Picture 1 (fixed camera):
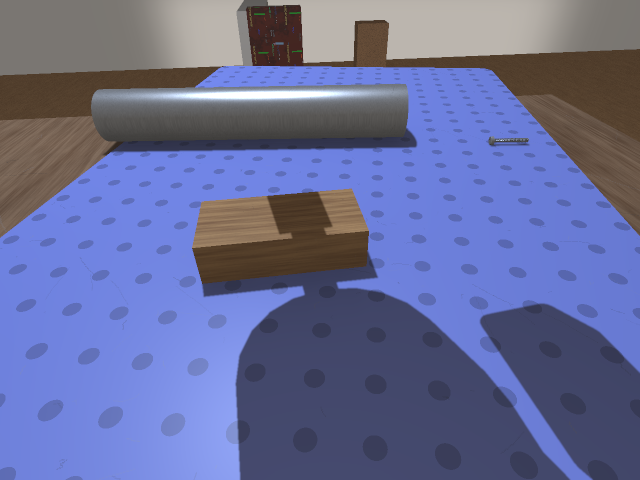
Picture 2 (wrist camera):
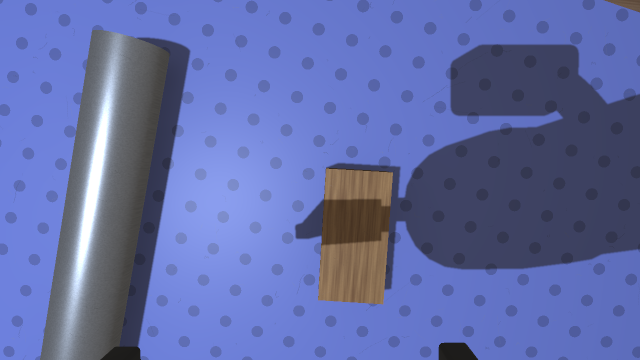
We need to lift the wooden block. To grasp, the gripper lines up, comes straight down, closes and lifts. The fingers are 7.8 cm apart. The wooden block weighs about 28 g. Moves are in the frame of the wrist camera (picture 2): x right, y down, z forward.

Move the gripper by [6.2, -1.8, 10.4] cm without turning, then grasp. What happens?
A finger hits the wooden block on the way in.
